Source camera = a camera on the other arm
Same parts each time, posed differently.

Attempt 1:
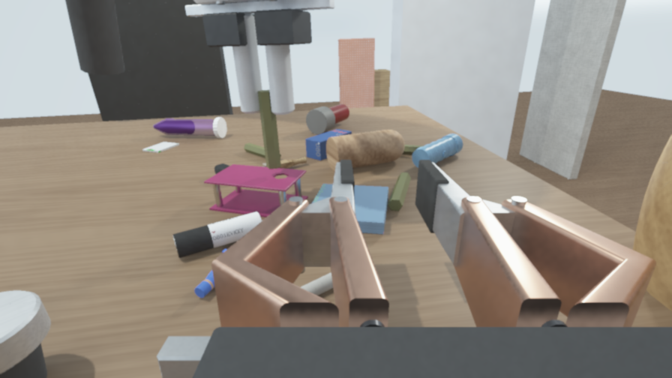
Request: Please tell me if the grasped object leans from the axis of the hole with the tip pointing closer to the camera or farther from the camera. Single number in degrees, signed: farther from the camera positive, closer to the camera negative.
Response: 0

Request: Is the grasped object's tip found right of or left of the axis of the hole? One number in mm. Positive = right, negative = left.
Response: -4.4

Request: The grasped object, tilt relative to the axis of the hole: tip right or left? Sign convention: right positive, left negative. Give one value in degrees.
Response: 0
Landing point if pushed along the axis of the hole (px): [274, 174]

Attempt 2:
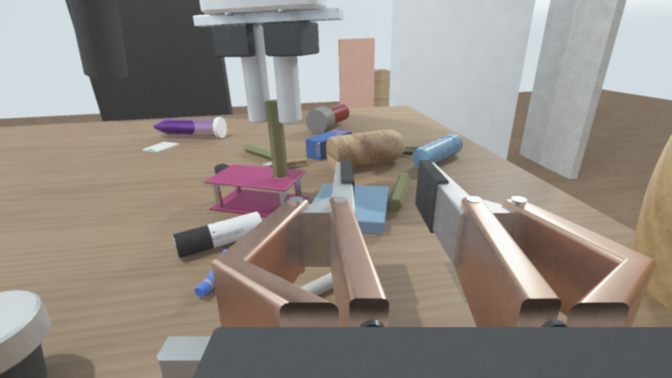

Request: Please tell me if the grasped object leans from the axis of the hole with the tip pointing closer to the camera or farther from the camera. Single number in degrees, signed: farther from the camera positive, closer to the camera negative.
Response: 0

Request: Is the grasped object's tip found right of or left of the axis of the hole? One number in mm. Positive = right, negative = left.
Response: 0.0

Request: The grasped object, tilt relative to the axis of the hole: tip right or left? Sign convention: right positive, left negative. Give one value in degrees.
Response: 0
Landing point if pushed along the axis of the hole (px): [280, 175]

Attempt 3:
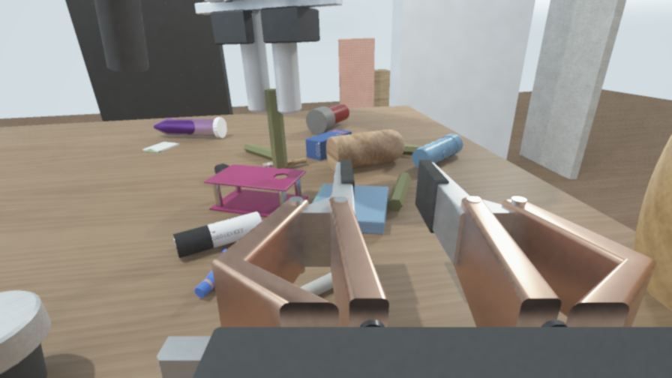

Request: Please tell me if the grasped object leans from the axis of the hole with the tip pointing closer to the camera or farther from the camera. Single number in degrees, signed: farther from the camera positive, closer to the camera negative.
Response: 0

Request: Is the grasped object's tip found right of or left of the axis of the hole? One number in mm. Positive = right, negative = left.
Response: +0.4

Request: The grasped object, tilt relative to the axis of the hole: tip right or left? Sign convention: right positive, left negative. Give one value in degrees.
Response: 0
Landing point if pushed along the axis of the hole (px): [281, 176]

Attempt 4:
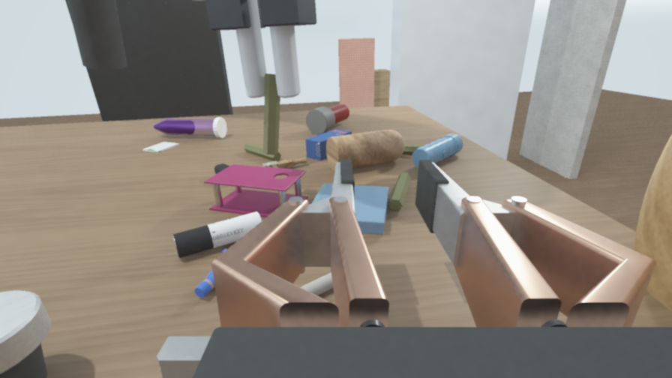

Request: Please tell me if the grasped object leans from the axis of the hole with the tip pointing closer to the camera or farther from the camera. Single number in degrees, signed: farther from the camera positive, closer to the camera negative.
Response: -2

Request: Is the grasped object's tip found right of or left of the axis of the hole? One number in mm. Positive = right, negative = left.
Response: -5.5

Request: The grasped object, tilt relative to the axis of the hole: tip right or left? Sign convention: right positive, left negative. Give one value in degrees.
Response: -8
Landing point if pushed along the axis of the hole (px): [273, 175]

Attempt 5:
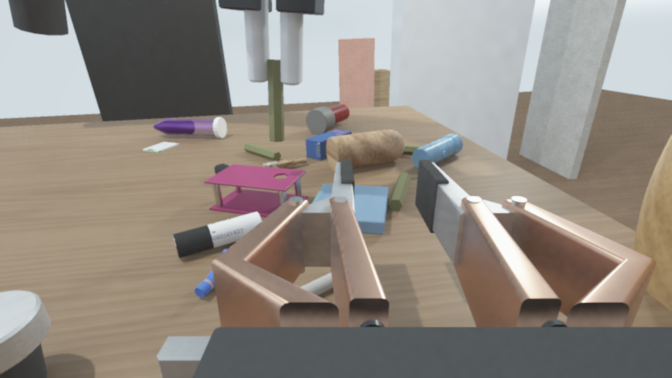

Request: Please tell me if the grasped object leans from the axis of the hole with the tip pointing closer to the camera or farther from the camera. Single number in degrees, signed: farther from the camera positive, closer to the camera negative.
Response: -5

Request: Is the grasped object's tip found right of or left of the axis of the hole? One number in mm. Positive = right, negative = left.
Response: -0.2

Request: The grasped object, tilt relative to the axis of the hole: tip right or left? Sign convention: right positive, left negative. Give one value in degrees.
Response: -4
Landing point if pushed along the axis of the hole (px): [280, 174]

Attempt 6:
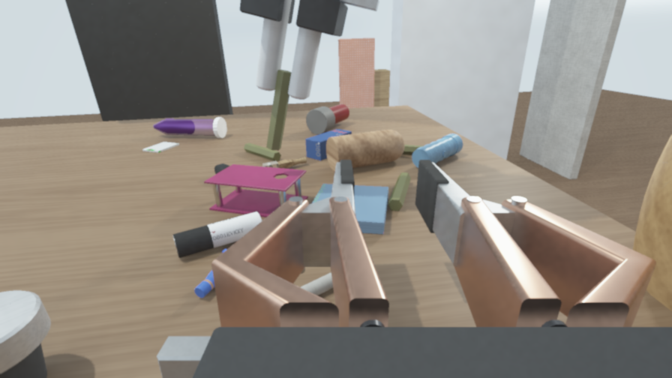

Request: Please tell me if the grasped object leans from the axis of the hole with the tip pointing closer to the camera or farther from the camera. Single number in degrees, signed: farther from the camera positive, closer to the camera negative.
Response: +4

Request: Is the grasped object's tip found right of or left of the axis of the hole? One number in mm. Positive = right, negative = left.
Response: -3.1

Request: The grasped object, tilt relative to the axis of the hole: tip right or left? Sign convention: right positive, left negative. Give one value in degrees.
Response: -14
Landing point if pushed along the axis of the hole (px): [276, 173]

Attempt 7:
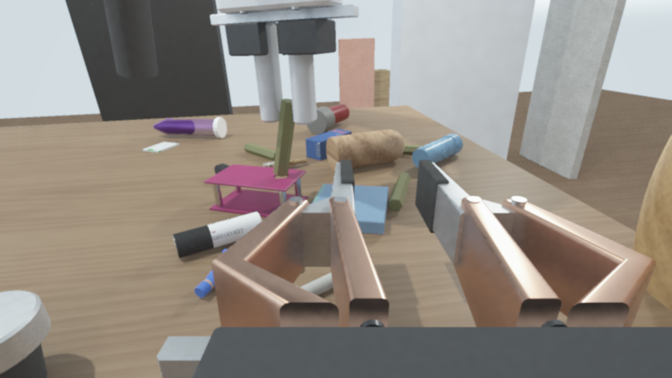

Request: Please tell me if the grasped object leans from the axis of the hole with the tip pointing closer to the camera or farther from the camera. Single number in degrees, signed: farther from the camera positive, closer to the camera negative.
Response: +6

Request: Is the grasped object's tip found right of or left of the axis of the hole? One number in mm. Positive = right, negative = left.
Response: 0.0

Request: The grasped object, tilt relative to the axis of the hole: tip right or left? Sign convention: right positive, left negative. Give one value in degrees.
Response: -11
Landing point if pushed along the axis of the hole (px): [280, 175]

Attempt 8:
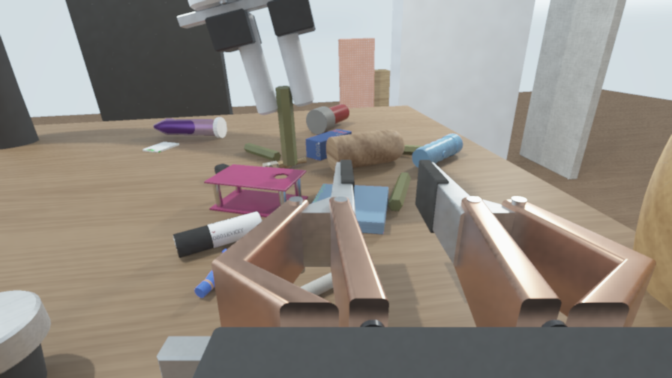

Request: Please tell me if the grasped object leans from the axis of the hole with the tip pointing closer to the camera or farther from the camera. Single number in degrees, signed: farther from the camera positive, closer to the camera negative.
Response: +5

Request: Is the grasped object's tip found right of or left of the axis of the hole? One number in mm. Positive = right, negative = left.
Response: +7.5

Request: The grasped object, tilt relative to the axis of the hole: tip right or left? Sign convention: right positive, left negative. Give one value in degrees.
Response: 0
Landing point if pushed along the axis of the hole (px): [291, 175]
